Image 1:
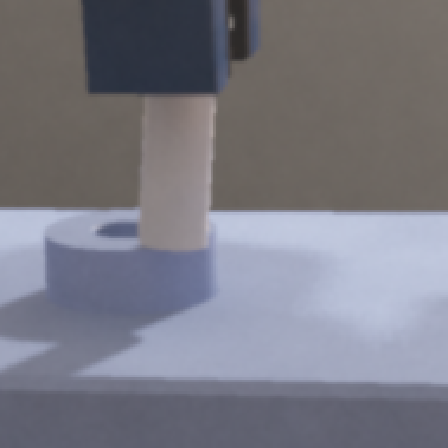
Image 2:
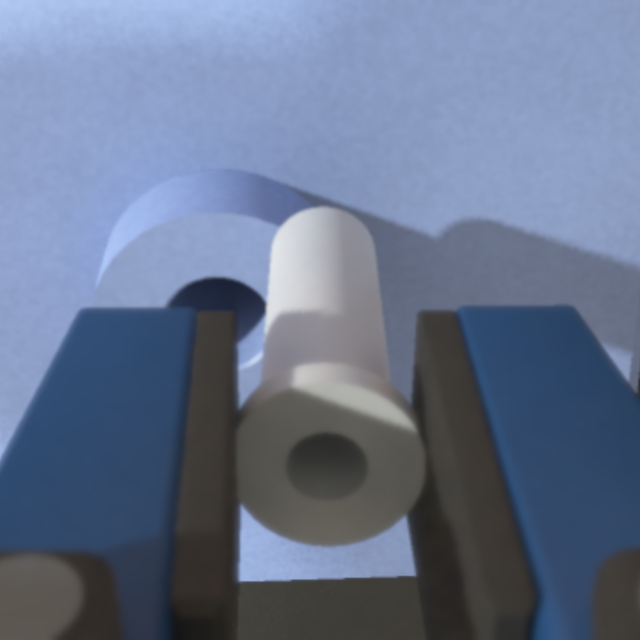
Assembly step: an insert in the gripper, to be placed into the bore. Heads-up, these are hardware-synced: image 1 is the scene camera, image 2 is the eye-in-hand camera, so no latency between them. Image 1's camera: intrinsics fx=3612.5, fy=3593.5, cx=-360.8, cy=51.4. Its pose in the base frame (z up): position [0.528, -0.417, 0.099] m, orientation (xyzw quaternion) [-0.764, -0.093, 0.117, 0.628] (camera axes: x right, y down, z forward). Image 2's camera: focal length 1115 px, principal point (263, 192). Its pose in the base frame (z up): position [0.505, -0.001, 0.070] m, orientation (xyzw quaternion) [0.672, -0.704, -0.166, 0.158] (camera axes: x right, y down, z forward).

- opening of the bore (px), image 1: (129, 229)
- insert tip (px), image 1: (172, 243)
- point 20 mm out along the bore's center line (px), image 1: (123, 68)
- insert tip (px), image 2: (323, 254)
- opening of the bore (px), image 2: (218, 325)
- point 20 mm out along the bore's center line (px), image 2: (207, 495)
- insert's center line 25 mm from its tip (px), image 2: (326, 441)
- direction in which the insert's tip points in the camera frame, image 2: [0.04, -0.38, 0.93]
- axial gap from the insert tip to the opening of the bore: 0.5 mm
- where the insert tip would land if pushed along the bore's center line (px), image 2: (322, 251)
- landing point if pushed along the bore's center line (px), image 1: (172, 247)

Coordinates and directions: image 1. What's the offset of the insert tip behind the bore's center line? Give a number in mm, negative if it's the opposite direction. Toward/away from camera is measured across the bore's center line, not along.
-9.6

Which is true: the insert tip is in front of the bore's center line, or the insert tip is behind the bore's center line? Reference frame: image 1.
in front

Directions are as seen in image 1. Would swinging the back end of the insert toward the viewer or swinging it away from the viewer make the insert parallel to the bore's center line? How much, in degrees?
toward, 1 degree

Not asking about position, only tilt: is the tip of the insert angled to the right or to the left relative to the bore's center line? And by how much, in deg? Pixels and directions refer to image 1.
left, 5 degrees

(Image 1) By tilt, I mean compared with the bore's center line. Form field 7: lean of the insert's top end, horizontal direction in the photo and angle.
Right, 5°

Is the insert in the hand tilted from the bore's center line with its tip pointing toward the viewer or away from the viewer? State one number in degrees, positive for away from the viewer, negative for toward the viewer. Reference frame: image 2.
4

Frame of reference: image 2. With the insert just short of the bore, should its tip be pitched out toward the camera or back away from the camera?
Out toward the camera

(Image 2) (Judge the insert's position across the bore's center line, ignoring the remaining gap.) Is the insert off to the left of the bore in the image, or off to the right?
It's off to the right.

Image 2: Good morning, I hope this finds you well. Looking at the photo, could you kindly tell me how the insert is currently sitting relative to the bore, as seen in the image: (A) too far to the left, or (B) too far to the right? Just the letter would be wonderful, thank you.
B
